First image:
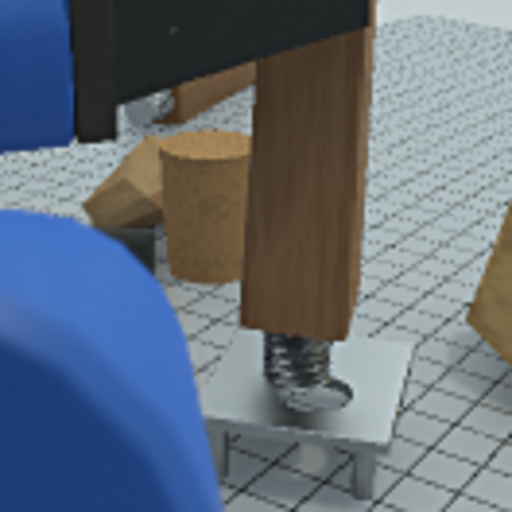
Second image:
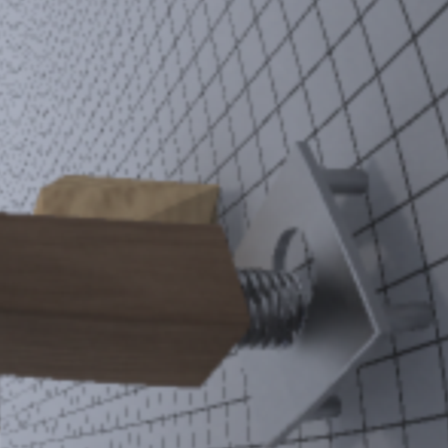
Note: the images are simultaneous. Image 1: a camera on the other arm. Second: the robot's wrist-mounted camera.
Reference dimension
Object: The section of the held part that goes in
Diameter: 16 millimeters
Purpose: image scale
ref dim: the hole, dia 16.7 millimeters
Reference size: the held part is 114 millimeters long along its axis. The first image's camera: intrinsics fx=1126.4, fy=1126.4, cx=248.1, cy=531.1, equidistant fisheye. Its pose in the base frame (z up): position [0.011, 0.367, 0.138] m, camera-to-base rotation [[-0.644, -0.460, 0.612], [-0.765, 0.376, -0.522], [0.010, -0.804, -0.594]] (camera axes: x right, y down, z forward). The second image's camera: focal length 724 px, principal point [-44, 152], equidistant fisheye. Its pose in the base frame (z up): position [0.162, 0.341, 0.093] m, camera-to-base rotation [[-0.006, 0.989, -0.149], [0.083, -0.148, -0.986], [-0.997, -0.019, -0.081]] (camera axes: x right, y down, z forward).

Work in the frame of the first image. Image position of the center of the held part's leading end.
[296, 374]
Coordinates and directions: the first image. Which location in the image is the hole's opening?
[315, 392]
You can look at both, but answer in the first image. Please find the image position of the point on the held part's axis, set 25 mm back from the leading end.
[302, 276]
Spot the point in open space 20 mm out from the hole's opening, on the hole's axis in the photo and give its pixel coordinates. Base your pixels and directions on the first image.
[319, 310]
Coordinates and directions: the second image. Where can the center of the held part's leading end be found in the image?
[286, 310]
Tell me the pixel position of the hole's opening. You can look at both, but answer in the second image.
[292, 271]
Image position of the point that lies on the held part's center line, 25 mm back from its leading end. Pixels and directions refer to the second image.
[173, 305]
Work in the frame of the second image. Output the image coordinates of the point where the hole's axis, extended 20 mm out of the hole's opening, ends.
[201, 274]
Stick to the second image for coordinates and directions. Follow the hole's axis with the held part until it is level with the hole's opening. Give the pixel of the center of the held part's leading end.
[289, 310]
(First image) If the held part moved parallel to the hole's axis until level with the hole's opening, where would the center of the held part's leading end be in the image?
[295, 378]
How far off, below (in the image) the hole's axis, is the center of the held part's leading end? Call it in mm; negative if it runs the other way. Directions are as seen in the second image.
8
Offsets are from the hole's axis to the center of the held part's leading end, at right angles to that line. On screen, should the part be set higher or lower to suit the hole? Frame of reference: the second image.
higher
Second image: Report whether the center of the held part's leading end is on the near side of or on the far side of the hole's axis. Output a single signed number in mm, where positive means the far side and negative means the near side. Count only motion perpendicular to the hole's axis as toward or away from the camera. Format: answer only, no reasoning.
2
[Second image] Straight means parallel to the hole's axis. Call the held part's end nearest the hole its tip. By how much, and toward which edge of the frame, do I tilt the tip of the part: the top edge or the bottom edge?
5° toward the top edge
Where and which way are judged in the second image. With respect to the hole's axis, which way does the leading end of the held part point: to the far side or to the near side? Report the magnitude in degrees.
far side, 3 degrees
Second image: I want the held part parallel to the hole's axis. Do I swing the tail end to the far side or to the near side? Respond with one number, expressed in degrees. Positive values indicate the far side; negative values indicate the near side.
3
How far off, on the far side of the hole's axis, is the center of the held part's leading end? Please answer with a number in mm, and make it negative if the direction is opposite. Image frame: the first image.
6
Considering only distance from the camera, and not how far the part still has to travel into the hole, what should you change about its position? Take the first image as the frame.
Move it closer to the camera
